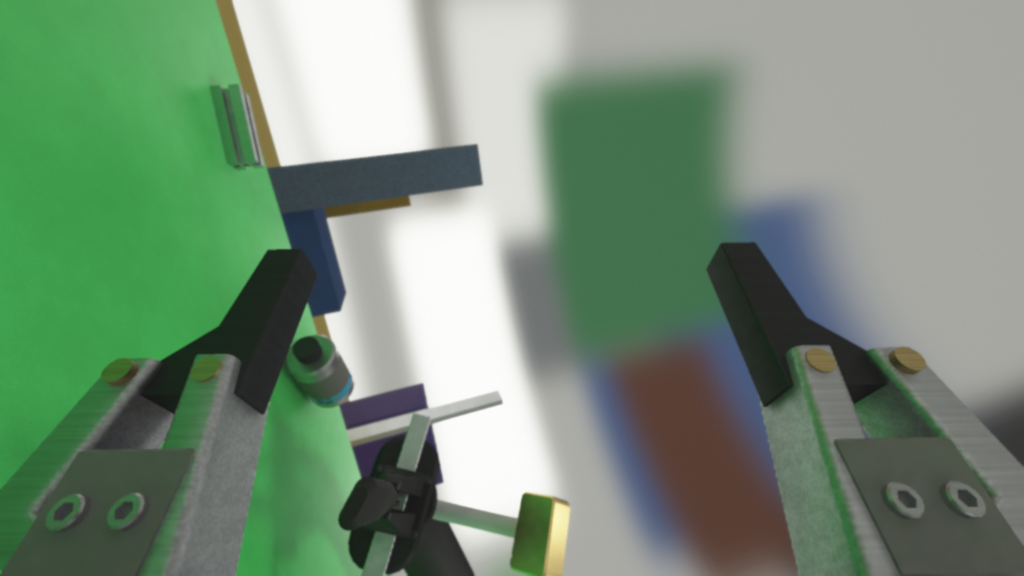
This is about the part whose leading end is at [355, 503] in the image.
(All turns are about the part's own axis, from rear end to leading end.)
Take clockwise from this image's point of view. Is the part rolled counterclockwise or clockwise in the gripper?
clockwise
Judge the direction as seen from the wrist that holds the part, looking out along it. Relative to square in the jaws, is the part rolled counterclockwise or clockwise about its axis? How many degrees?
10° counterclockwise
